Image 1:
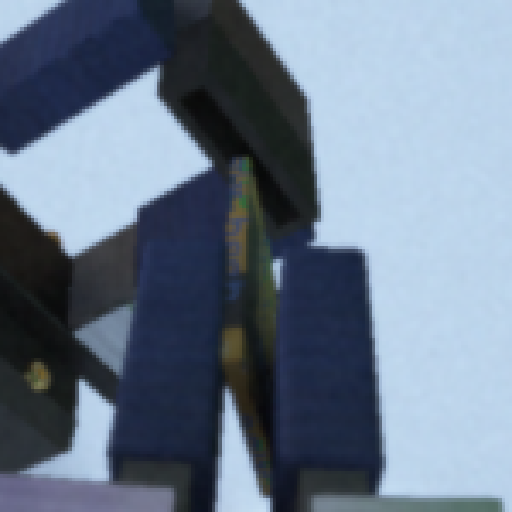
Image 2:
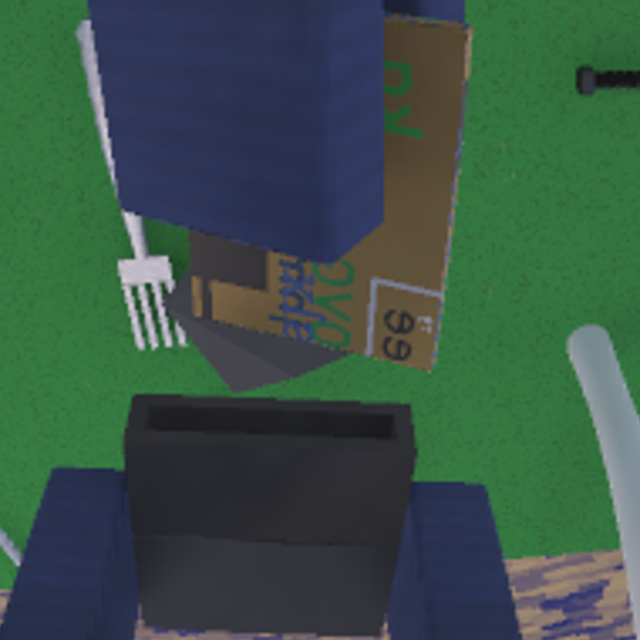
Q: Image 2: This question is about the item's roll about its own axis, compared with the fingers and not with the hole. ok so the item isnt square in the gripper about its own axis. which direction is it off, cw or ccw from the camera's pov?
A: ccw
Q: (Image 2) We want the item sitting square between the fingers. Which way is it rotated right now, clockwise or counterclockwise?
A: Right now it's rotated counterclockwise, by 12°.
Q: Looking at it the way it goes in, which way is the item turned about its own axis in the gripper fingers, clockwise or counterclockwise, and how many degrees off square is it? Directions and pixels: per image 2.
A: 12° counterclockwise
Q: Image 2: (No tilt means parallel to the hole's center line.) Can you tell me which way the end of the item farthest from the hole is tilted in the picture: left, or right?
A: Left
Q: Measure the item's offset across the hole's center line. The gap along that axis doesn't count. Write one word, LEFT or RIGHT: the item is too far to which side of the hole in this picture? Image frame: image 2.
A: RIGHT
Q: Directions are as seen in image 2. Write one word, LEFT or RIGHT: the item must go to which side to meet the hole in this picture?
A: LEFT
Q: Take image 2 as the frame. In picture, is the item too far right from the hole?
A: Yes
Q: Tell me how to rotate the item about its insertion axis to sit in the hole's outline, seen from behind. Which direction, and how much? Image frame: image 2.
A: Counterclockwise, 21 degrees
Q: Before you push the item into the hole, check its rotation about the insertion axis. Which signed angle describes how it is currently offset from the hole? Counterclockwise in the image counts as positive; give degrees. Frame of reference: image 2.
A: -21°
